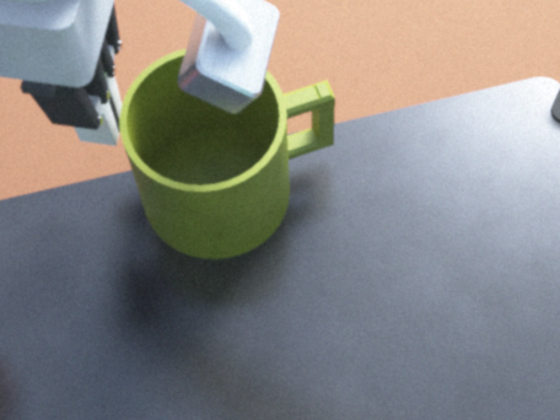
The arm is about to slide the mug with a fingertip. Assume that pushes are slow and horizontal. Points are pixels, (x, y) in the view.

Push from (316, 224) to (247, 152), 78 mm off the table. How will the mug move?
It slides along with almost no turn.
